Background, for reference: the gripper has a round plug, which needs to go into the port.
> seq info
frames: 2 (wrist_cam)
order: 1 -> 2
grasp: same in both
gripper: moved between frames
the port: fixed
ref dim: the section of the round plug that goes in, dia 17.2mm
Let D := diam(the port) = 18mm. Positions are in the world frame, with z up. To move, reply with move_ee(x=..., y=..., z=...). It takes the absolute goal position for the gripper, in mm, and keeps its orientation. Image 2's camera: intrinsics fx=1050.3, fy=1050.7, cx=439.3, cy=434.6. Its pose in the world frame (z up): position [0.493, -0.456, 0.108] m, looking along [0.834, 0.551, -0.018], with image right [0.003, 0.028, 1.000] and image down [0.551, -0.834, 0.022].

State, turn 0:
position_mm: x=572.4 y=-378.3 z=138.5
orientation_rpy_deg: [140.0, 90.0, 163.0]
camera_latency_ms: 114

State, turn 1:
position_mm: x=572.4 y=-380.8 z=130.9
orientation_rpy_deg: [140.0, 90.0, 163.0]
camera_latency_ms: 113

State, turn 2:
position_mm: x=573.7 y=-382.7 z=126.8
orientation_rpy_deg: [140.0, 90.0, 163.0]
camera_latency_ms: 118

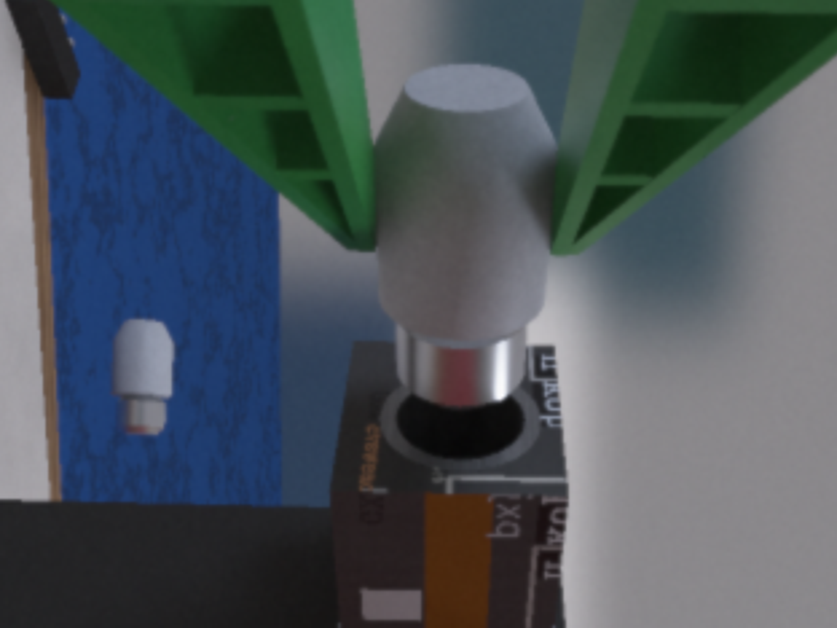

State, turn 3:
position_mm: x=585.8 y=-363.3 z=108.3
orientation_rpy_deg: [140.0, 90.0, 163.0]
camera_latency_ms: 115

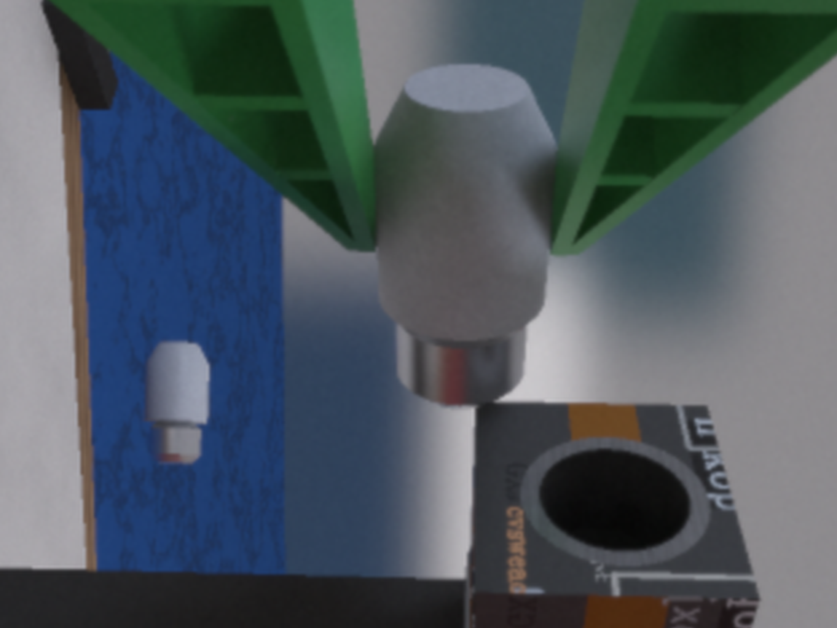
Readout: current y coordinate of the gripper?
-363.3

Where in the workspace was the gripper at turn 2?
x=573.7 y=-382.7 z=126.8
